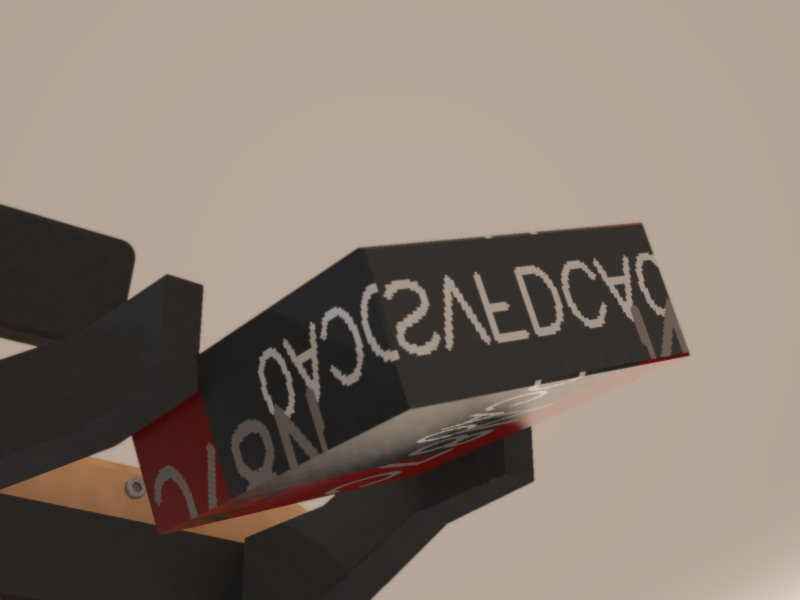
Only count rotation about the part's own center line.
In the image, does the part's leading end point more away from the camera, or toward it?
Toward

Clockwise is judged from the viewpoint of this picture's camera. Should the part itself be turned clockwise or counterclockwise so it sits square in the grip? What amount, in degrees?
Clockwise, 22.2 degrees

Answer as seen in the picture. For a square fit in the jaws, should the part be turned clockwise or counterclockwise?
Clockwise
